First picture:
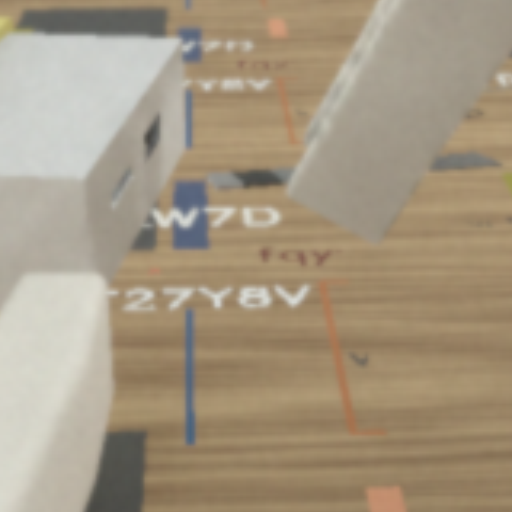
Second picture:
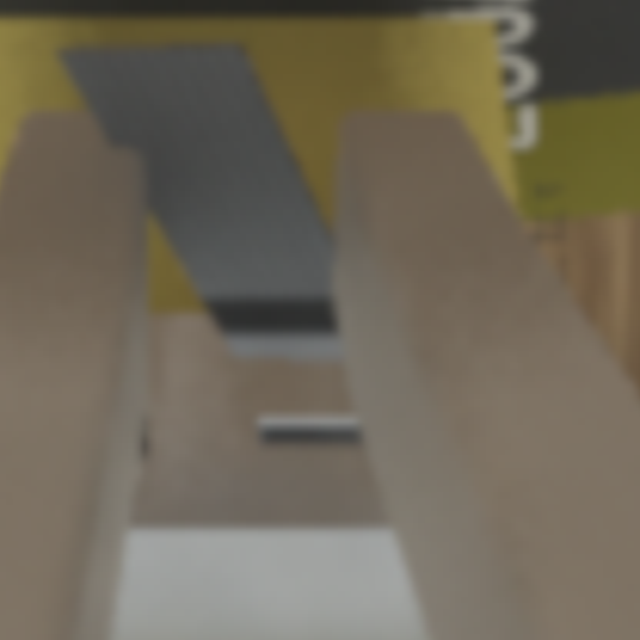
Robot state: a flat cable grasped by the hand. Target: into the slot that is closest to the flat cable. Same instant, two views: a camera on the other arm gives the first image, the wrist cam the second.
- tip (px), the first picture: [211, 182]
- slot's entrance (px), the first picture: [122, 185]
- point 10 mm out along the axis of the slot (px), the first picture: [188, 187]
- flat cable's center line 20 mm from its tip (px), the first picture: [339, 171]
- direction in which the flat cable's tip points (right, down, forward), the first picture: [-0.98, 0.10, -0.17]
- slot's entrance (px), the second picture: [342, 431]
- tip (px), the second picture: [310, 355]
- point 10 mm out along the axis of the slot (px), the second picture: [352, 375]
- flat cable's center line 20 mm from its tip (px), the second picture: [245, 232]
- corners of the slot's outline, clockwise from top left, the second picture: [260, 421], [423, 421], [424, 442], [261, 442]
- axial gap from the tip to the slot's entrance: 13 mm
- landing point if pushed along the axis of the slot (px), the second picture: [299, 428]
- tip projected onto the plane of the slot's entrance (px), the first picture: [127, 178]

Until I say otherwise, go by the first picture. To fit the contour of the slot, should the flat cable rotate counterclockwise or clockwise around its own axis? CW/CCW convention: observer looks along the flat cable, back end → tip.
counterclockwise

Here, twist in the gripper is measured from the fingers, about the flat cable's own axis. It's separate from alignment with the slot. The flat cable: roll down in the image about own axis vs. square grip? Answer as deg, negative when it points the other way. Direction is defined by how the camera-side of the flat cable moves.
-10.5

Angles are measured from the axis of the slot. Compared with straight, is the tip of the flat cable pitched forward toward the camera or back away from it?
The tip is pitched forward toward the camera.

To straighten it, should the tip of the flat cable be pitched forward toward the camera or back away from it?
The tip should be pitched back away from the camera.

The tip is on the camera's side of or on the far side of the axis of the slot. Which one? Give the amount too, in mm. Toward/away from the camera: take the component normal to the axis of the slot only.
4 mm to the far side

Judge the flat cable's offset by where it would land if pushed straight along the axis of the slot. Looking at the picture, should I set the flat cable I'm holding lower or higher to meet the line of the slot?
lower

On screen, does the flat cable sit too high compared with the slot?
Yes
